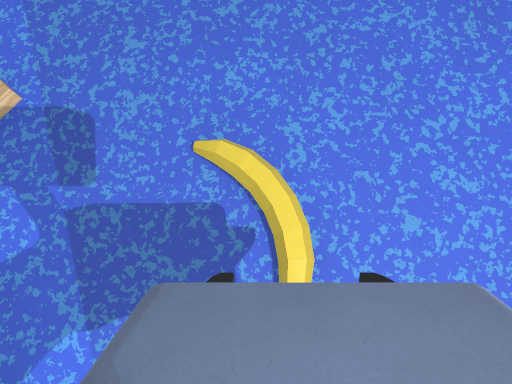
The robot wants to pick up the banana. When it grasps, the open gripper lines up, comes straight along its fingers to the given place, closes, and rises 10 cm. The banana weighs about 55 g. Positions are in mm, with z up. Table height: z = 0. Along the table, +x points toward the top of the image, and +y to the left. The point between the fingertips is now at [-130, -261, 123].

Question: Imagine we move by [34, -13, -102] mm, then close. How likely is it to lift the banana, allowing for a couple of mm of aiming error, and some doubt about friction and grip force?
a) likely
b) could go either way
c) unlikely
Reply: b
